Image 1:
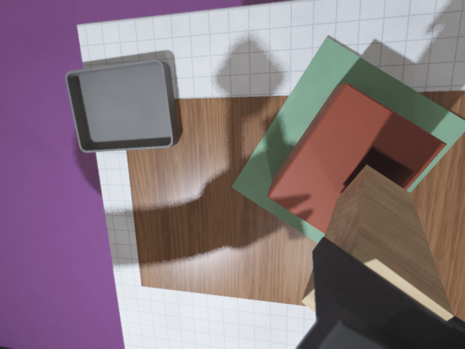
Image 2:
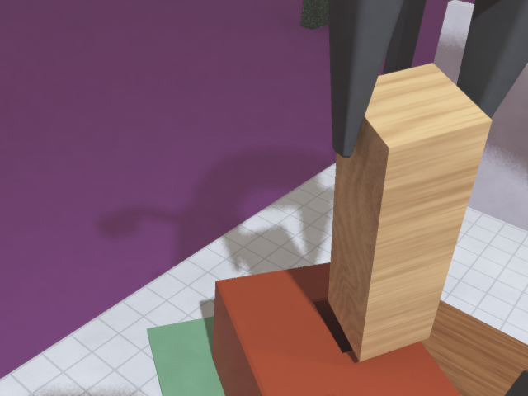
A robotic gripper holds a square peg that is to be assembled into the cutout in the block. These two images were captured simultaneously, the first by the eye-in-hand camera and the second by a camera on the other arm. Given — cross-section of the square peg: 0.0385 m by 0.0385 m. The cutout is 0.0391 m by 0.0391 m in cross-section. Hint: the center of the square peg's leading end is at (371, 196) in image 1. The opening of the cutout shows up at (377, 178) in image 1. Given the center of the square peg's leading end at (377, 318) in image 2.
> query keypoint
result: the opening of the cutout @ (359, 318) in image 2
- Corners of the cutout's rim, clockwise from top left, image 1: (373, 146), (413, 171), (382, 208), (343, 183)
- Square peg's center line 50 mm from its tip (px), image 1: (370, 220)
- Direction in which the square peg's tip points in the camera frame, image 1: [0.44, -0.26, 0.86]
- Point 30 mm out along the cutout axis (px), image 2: (369, 276)
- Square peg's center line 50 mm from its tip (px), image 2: (387, 258)
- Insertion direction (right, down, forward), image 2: [-0.08, 0.84, 0.54]
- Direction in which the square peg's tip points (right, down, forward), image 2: [0.05, 0.70, 0.71]
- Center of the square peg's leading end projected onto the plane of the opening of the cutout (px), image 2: (372, 336)
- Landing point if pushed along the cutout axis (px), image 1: (367, 191)

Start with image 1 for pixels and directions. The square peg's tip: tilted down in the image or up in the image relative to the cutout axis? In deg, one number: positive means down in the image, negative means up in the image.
-3

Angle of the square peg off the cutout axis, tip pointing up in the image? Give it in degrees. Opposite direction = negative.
3

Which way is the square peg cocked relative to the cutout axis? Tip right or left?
Right

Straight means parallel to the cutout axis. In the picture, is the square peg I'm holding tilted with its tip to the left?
No

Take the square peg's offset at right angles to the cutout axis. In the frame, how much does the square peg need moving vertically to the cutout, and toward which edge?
12 mm, toward the top edge

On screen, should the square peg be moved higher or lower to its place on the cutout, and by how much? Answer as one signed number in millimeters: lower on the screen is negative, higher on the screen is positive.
+12 mm

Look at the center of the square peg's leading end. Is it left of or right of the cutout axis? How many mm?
Left, 7 mm

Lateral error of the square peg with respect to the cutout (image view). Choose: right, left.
Left
